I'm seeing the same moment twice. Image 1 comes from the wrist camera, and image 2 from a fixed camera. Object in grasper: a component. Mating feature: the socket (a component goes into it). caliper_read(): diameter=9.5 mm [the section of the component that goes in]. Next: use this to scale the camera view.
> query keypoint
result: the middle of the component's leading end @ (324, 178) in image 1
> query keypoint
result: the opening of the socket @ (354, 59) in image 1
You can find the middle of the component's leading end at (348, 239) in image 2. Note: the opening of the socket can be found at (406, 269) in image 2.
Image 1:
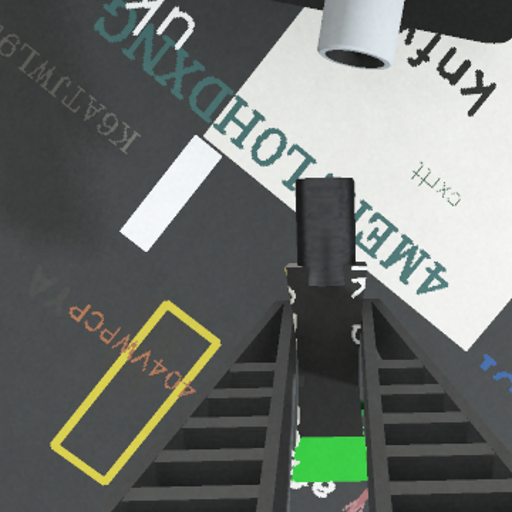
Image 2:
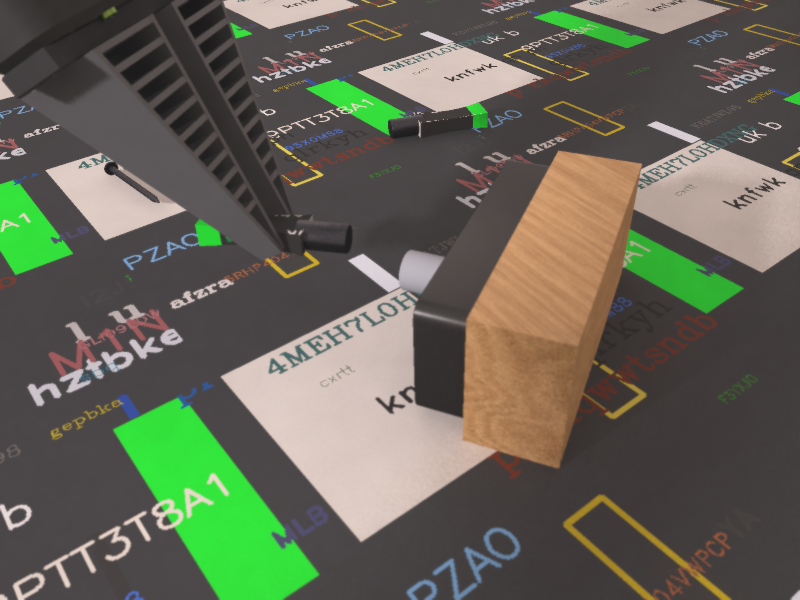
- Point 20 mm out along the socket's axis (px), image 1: (334, 180)
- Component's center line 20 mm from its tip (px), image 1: (327, 303)
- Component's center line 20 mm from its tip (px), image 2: (288, 233)
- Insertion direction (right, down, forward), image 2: [0.92, 0.22, -0.32]
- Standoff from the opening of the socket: 20.2 mm
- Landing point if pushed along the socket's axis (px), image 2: (407, 251)
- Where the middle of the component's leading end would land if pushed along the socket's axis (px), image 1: (346, 48)
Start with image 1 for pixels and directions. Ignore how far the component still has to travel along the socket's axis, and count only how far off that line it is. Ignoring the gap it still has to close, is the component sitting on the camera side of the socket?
Yes
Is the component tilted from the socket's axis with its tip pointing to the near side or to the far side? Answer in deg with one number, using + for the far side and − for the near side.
0
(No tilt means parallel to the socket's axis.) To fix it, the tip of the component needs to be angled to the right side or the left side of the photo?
It needs to be angled to the right side.
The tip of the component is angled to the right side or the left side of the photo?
It is angled to the left side.
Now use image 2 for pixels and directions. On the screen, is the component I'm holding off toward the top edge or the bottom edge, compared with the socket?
top
